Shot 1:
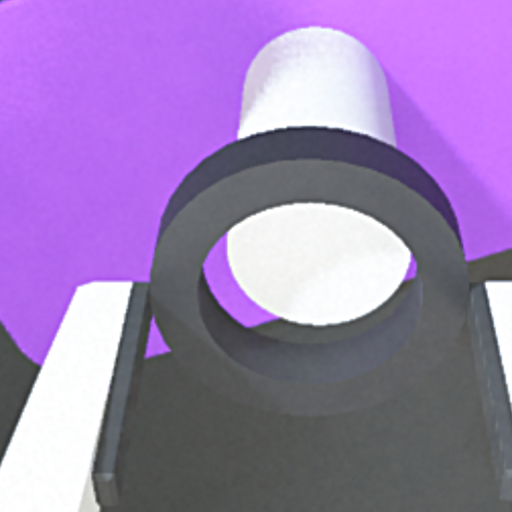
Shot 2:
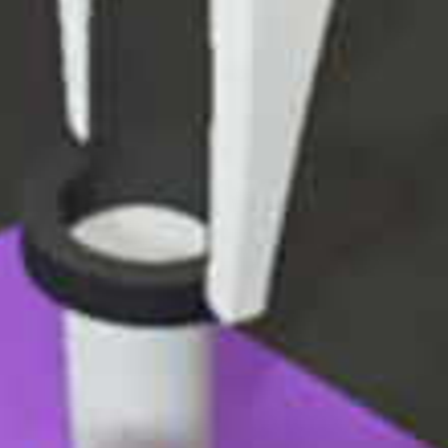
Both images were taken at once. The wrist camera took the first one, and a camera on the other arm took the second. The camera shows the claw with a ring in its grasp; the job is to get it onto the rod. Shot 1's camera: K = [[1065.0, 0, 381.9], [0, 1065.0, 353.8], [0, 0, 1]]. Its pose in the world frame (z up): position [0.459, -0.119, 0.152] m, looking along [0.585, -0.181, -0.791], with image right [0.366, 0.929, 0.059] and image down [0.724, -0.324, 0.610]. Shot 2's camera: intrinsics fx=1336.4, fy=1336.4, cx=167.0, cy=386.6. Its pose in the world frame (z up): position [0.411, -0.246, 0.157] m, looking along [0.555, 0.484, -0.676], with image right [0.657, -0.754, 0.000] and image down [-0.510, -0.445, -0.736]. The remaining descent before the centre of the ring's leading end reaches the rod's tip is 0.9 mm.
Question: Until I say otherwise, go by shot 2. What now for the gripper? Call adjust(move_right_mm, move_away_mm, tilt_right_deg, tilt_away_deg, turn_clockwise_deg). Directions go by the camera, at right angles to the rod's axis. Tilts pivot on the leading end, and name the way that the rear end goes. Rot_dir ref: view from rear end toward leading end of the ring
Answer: adjust(-1.3, 0.5, -2, -1, 0)

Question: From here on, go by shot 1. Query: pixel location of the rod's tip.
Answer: [319, 249]

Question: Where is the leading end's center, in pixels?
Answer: [310, 261]

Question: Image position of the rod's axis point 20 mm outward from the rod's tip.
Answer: [321, 353]

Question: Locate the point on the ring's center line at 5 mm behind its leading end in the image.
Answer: [310, 286]

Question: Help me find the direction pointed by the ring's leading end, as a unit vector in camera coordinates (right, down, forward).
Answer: [-0.05, -0.64, 0.76]

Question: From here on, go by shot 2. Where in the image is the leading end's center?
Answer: [149, 250]

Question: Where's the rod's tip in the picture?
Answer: [139, 253]

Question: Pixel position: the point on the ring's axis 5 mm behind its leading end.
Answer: [150, 219]

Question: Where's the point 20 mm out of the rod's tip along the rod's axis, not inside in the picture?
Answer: [137, 127]

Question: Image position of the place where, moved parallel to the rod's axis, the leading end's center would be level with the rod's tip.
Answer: [149, 255]

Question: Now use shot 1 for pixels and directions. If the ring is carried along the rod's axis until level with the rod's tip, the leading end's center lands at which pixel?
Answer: [310, 256]
